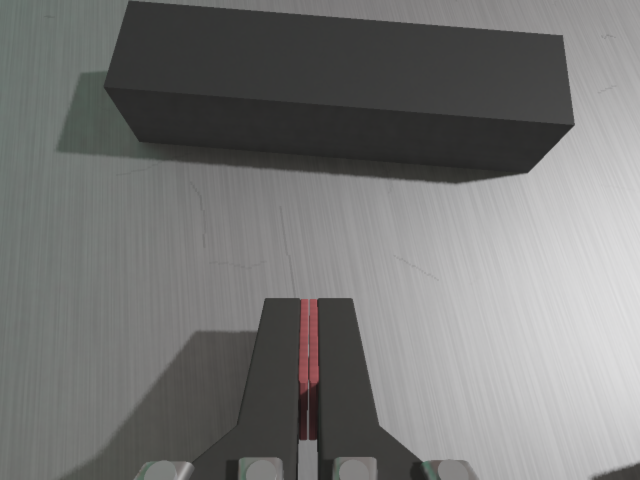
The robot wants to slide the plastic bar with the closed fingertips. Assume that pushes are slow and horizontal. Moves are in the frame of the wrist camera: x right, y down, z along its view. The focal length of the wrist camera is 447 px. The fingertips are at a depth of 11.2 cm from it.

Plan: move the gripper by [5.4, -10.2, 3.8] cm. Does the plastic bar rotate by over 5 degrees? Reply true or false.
true

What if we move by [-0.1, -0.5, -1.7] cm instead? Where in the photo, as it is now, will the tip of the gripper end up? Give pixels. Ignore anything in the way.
[304, 318]

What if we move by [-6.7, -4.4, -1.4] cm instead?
[1, 138]

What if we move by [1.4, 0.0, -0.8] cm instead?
[369, 334]
